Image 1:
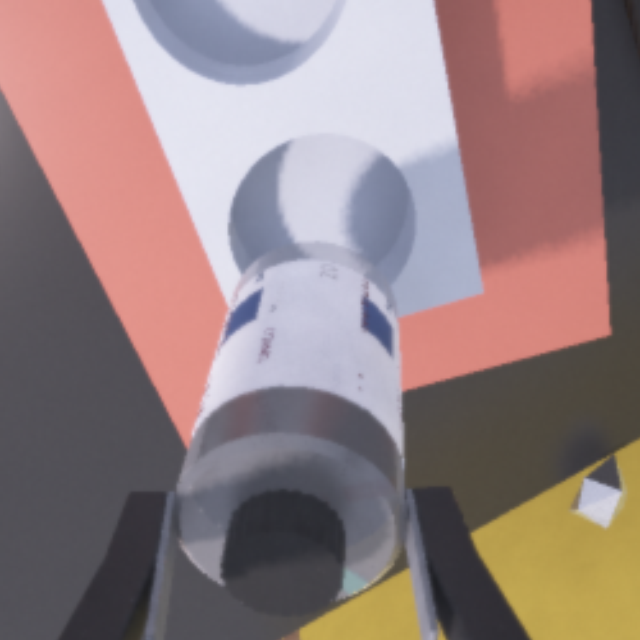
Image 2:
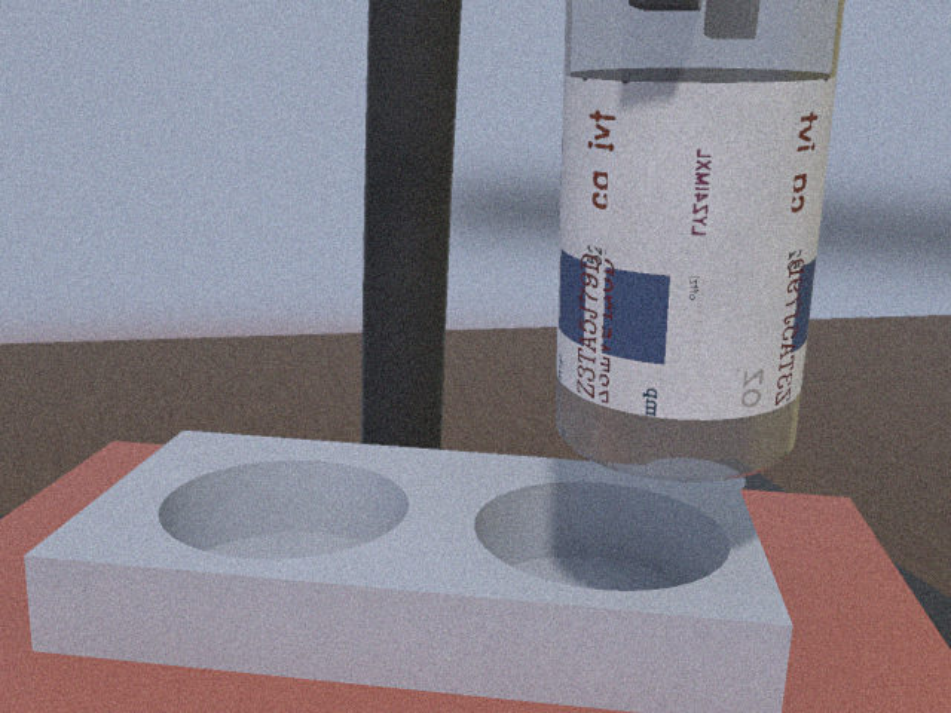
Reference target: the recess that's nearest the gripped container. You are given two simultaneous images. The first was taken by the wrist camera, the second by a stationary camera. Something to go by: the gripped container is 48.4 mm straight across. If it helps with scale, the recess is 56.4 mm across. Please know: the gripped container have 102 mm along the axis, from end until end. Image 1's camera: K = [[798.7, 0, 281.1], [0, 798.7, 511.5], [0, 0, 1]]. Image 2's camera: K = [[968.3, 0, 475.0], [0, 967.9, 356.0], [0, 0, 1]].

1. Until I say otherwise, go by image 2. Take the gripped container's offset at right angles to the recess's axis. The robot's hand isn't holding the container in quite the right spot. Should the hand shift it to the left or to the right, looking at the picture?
It should shift it to the left.
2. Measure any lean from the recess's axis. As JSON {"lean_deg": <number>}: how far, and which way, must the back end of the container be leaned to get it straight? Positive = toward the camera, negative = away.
{"lean_deg": -5.1}
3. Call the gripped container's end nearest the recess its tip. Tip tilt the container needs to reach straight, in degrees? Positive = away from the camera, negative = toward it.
-5.1°
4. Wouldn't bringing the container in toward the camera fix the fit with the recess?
No
